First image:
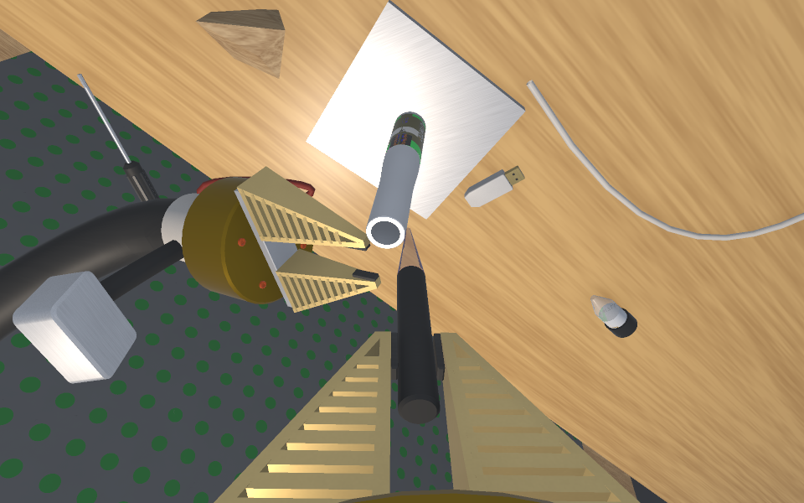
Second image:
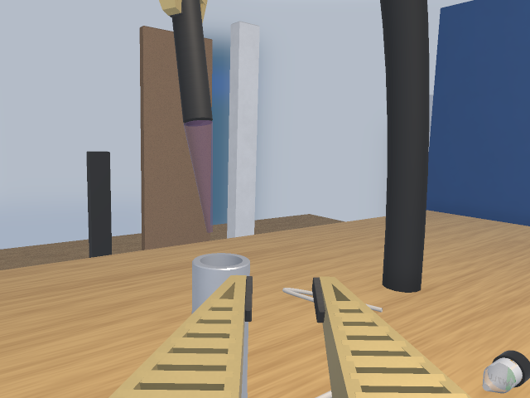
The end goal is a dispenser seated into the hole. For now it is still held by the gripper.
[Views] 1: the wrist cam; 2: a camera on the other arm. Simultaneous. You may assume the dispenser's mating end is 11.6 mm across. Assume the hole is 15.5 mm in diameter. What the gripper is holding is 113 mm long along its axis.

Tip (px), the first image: (408, 229)
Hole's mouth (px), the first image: (385, 233)
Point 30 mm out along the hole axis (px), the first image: (376, 270)
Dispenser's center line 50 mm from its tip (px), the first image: (411, 285)
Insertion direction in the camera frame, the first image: [0.11, -0.62, 0.78]
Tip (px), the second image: (210, 232)
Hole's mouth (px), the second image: (221, 260)
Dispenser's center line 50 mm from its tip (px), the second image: (196, 107)
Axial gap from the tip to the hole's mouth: 7.3 mm
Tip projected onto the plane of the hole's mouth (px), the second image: (209, 250)
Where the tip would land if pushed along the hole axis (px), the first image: (409, 221)
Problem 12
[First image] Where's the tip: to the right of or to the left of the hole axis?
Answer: Right
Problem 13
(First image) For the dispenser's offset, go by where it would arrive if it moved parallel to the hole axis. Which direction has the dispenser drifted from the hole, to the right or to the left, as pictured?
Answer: It has drifted to the right.
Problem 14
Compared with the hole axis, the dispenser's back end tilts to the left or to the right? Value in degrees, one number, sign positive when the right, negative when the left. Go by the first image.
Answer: 5
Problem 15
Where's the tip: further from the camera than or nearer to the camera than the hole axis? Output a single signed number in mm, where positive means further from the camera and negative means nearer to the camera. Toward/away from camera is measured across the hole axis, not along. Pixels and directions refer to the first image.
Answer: -10.3
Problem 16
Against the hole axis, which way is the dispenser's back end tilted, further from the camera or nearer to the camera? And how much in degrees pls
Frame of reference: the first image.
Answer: Nearer, 10 degrees
